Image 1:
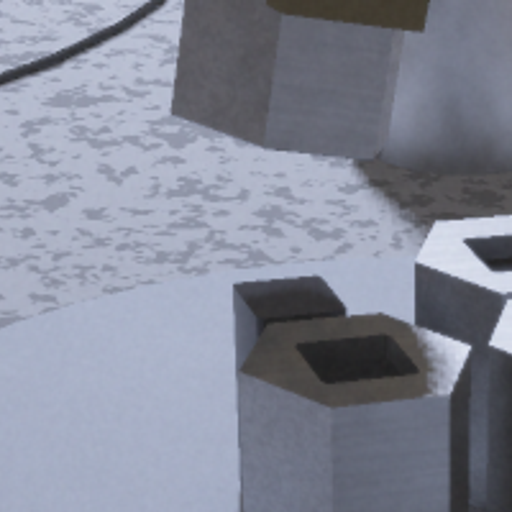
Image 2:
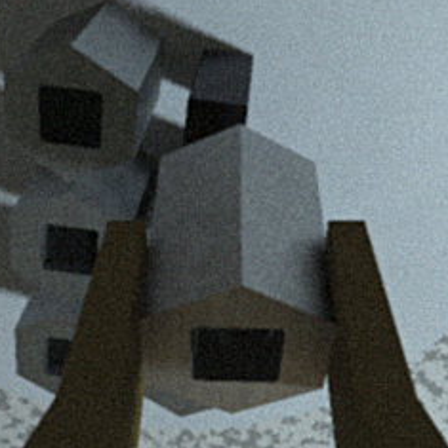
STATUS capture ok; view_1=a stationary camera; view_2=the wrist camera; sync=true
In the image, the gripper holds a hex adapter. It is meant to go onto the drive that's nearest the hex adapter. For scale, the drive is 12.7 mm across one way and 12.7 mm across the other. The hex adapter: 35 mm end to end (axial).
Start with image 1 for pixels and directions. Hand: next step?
Tilt the hex adapter's back end 9.3 deg left and 7.7 deg toward the camera, pivoting on its leading end. Roll it 3.9 deg clockwise, as seen from its back end. Move the hex adapter 6 mm toward the camera. Then push it straight on.
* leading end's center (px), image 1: (281, 128)
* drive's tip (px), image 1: (289, 296)
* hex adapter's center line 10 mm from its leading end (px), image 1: (292, 55)
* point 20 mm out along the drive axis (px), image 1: (286, 157)
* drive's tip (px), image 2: (214, 129)
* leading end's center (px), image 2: (236, 191)
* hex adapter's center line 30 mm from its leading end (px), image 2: (236, 326)
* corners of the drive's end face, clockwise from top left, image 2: (187, 97), (248, 105), (241, 159), (182, 151)
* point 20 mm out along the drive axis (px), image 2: (205, 175)
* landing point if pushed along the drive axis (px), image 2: (242, 138)
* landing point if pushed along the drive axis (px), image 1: (285, 279)
